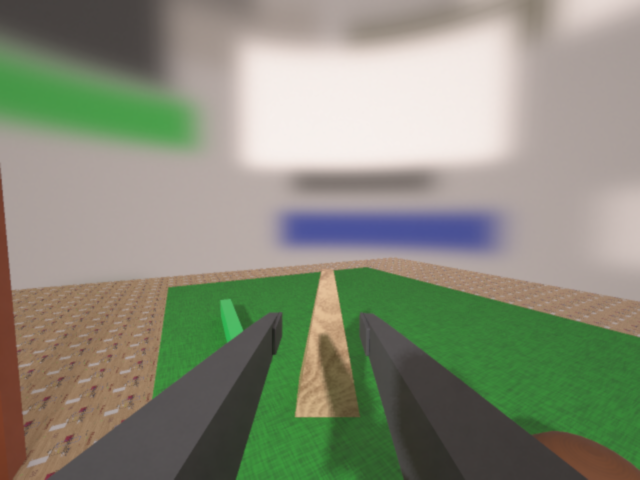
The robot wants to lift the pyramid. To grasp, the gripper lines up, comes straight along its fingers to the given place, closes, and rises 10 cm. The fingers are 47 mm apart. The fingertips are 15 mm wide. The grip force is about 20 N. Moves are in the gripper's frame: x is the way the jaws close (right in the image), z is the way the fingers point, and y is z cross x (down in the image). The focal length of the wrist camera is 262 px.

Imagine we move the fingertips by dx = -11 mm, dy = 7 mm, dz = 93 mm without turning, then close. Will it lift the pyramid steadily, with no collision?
No.

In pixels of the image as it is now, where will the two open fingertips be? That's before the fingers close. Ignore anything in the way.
(285, 292) and (333, 292)

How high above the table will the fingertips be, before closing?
111 mm

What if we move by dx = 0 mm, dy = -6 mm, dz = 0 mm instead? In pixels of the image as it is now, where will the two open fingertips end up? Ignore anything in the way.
(282, 313) and (359, 314)

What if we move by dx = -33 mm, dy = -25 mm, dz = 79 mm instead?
(259, 261) and (310, 262)
